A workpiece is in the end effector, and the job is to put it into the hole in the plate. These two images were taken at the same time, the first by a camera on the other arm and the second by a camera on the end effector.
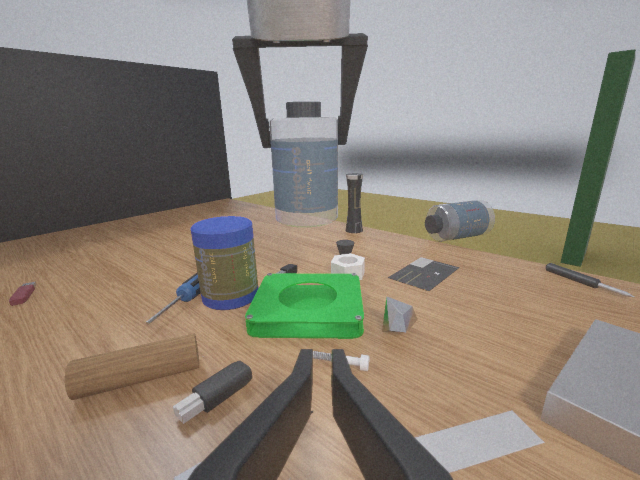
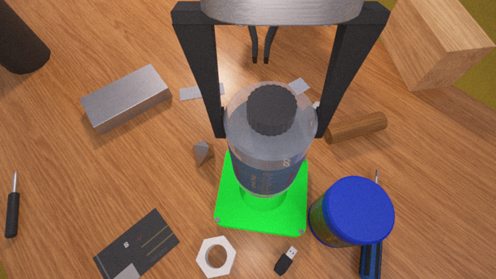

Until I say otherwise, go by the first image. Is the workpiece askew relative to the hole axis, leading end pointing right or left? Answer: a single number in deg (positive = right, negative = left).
-1
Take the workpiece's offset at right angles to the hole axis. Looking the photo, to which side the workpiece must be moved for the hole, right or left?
Left
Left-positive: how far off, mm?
-2.1 mm
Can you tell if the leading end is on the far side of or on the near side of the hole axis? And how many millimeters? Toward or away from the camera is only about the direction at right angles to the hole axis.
2.9 mm to the far side
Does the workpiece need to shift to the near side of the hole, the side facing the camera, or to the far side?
near
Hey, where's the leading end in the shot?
(306, 218)
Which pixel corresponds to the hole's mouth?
(307, 294)
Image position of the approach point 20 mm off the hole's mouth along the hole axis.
(306, 276)
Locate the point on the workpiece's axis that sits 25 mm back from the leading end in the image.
(306, 192)
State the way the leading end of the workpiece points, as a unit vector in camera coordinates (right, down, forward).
[0.01, 0.94, 0.35]
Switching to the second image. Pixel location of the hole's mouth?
(263, 187)
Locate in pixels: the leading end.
(264, 167)
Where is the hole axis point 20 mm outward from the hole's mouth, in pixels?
(264, 182)
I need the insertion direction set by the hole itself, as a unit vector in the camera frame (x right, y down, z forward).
[0.01, 0.44, 0.90]
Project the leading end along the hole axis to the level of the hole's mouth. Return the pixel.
(261, 189)
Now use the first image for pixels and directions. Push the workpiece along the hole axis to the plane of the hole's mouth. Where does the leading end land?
(309, 293)
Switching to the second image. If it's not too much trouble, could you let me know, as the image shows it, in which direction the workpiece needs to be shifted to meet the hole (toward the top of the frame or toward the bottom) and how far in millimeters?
Toward the top of the frame, 2.8 mm
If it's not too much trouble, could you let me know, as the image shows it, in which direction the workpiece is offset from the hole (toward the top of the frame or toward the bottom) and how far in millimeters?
Toward the bottom of the frame, 2.8 mm
